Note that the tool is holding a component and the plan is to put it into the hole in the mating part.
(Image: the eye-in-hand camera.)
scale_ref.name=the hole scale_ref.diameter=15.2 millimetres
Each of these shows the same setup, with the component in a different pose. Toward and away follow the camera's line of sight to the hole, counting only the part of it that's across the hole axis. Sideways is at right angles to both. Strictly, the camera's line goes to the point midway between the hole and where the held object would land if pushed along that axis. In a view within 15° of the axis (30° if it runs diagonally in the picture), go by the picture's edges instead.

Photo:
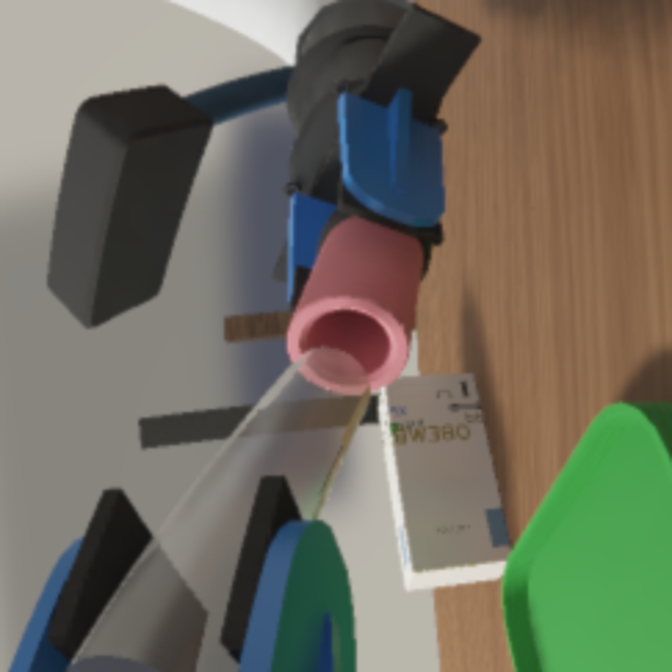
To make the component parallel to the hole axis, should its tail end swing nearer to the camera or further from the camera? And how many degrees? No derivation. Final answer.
19° further
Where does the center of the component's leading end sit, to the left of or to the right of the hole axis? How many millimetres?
1.5 mm left
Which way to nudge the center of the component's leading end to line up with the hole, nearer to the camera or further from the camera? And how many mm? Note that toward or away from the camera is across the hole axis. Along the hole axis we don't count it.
1.2 mm nearer
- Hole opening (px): (347, 348)

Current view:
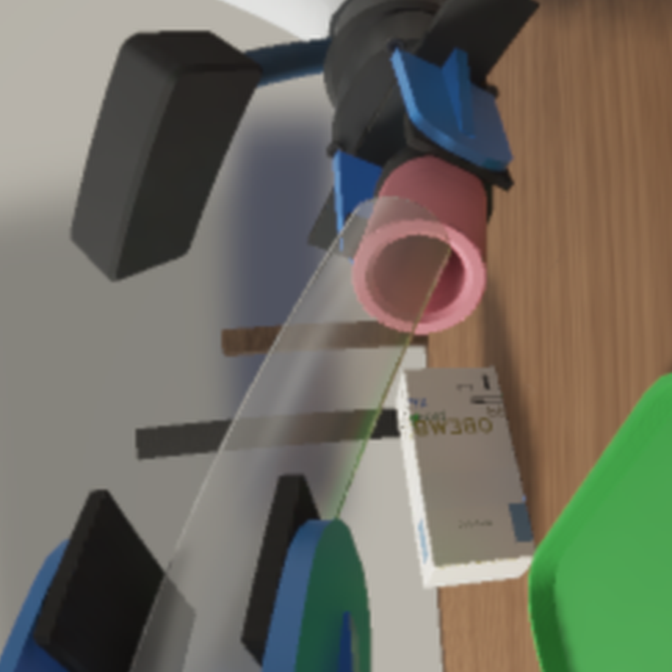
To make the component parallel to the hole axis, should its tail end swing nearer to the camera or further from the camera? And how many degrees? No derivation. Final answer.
19° nearer
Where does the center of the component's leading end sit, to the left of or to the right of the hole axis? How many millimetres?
3.9 mm left
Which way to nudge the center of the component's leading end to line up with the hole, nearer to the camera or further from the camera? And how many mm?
12.9 mm further
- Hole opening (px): (418, 279)

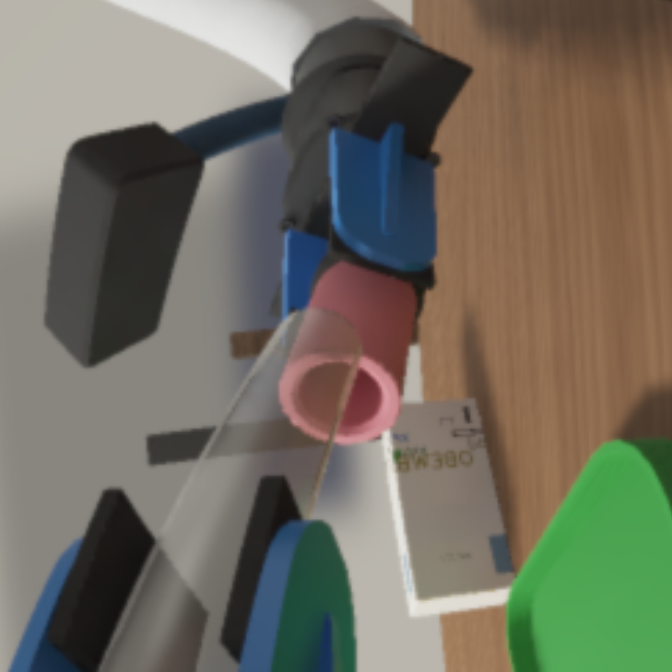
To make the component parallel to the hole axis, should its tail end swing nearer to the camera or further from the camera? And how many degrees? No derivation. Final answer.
10° further
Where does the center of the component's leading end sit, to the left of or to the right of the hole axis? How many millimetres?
5.9 mm left
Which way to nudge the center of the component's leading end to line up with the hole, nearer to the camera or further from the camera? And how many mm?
11.3 mm further
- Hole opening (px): (339, 400)

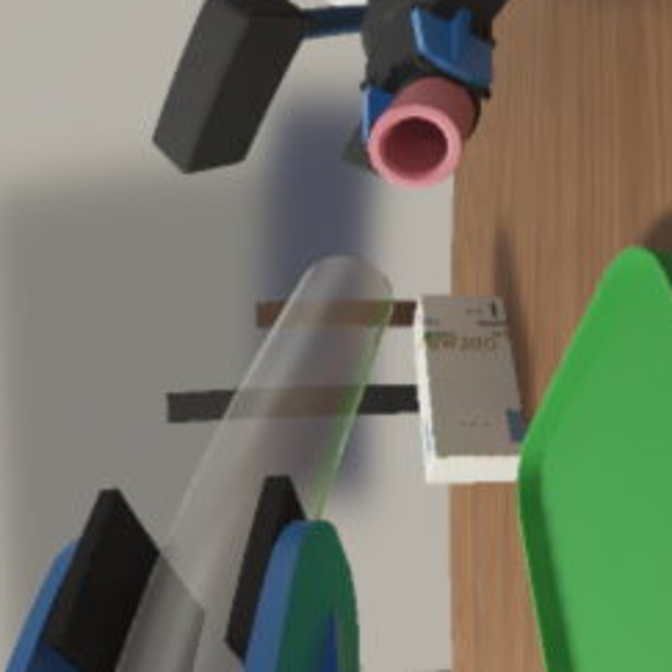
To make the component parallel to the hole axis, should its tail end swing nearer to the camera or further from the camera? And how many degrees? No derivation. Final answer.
2° nearer
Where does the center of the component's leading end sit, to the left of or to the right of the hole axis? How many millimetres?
1.0 mm right
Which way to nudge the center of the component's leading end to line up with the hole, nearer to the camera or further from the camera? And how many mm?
1.9 mm nearer
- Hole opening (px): (415, 147)

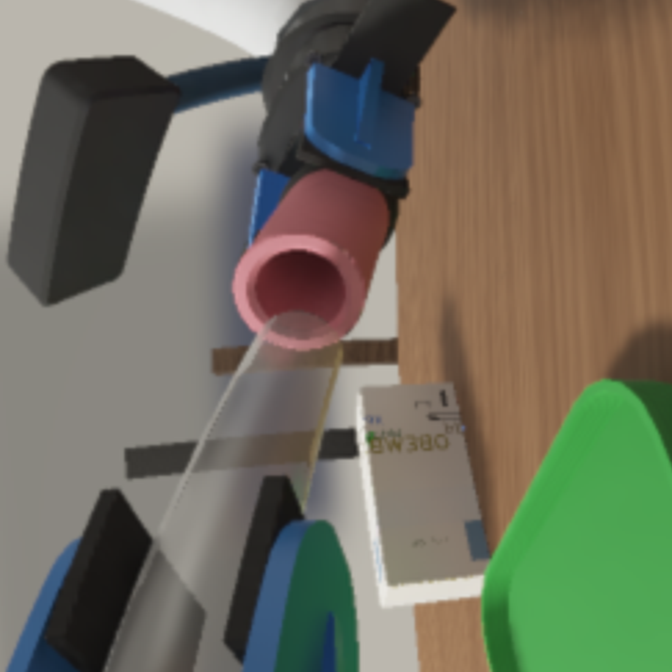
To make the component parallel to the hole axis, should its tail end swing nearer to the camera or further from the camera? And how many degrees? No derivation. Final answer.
9° further
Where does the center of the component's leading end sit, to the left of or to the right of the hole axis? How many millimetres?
3.6 mm right
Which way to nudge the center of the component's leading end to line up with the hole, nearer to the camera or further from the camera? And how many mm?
7.1 mm nearer
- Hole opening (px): (298, 294)

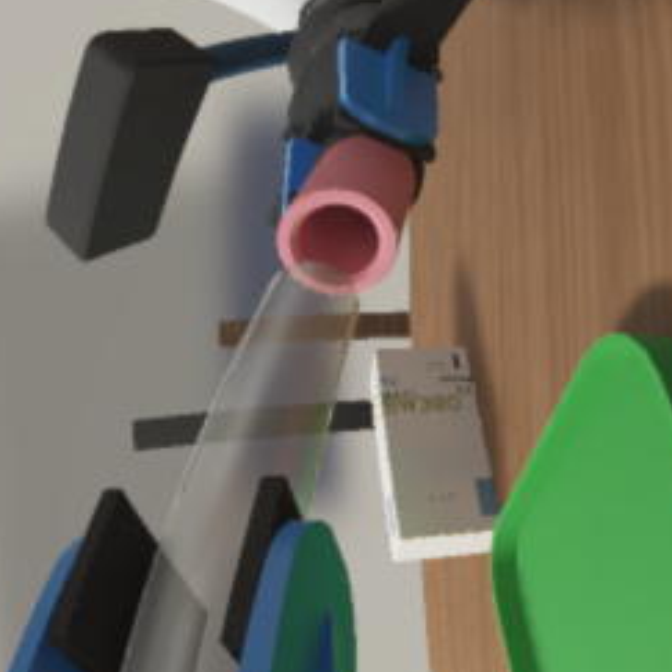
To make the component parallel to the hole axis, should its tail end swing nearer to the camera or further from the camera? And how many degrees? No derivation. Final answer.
0°
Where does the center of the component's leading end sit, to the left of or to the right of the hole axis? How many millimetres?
0.0 mm
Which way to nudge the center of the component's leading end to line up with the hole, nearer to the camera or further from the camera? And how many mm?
0.0 mm
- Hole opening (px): (336, 244)

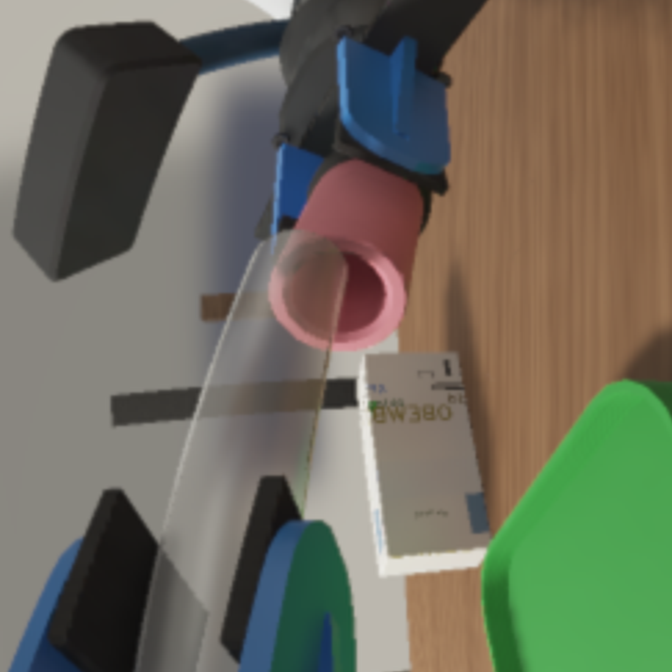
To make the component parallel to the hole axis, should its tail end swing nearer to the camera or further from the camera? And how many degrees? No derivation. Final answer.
4° nearer
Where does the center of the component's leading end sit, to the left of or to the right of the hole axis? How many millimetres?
7.0 mm left
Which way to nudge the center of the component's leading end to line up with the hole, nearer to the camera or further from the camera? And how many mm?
4.4 mm further
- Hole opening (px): (337, 298)

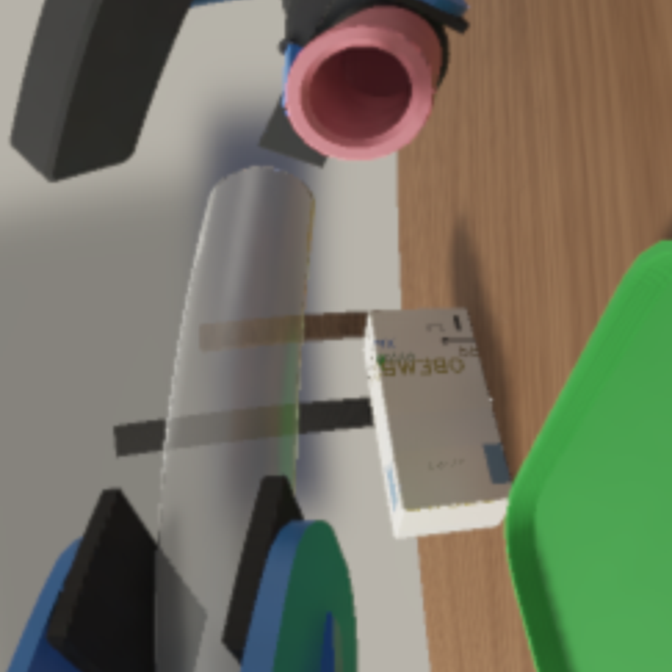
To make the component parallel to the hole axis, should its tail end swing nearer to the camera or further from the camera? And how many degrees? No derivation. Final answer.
17° nearer
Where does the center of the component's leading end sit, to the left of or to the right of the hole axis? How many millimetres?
2.8 mm left
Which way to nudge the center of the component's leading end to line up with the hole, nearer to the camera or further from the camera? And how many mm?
15.2 mm nearer
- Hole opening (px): (358, 94)
